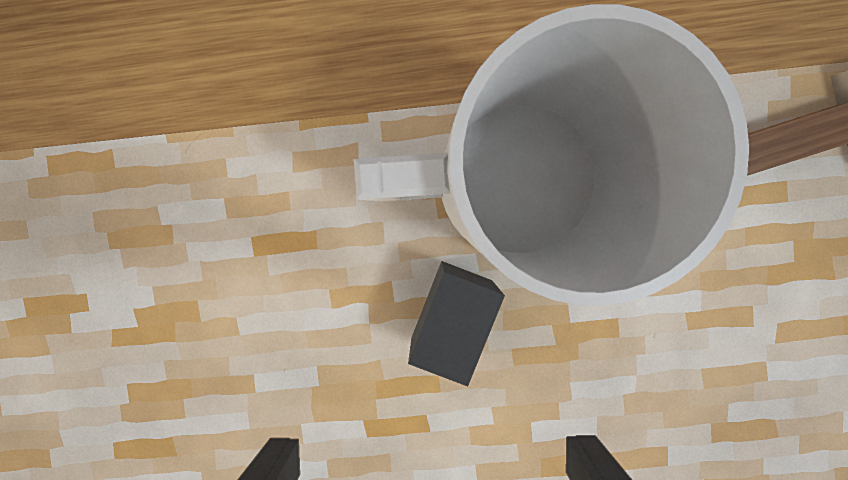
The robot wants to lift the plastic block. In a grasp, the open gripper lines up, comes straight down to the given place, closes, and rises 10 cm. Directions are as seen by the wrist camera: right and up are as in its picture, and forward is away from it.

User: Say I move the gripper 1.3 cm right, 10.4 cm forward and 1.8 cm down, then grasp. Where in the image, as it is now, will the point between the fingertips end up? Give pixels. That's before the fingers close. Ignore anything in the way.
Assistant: [454, 386]

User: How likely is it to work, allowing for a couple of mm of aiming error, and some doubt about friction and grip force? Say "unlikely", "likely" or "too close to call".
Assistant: unlikely

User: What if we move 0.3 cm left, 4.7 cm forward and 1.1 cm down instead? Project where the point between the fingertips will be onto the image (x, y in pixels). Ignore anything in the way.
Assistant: [421, 422]
